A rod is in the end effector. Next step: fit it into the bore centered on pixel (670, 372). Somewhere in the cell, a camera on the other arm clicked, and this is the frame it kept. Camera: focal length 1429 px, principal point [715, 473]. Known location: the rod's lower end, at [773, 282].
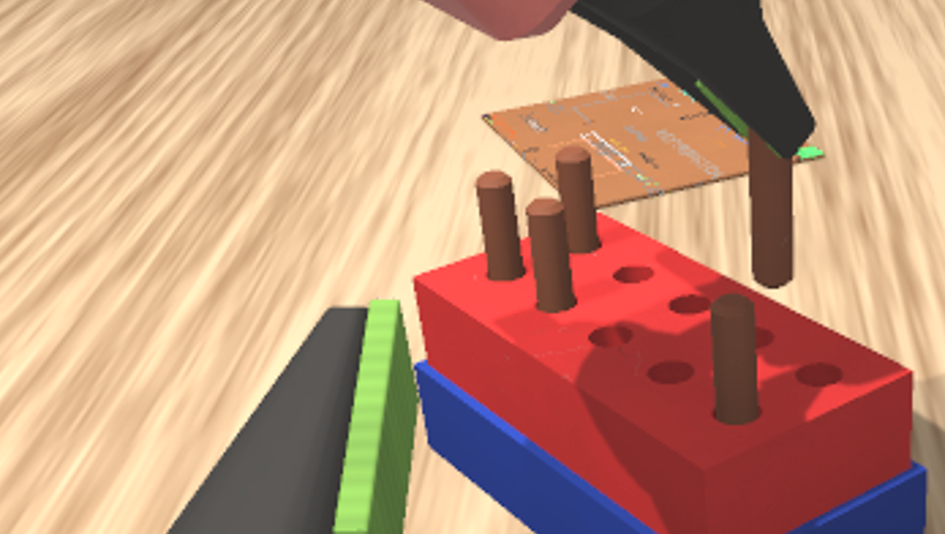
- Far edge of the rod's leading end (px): [772, 276]
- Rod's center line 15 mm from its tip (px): [771, 208]
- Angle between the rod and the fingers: 39°
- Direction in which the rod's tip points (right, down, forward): [0.05, 0.83, 0.55]
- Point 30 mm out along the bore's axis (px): [660, 228]
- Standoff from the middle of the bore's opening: 16 mm
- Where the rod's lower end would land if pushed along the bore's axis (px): [775, 358]

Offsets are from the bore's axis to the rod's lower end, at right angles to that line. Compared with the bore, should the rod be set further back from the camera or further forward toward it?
Further forward

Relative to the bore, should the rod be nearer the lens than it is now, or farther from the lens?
Nearer

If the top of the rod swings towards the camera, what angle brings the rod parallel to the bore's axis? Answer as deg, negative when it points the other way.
0
